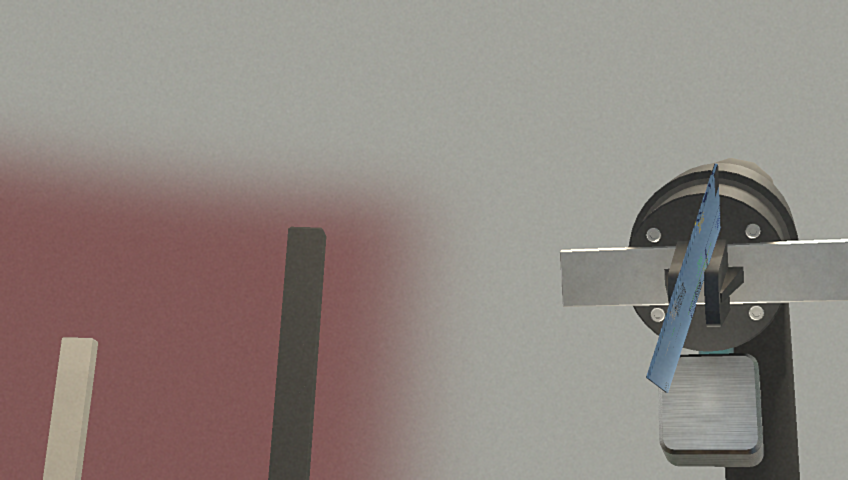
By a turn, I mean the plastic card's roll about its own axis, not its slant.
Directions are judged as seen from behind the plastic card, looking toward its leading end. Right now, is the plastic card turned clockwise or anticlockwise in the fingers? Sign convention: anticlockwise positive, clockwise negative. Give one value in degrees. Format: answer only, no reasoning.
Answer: 18.6
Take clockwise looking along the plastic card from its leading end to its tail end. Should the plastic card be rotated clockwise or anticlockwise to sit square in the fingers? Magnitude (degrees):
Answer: Anticlockwise, 18.6°
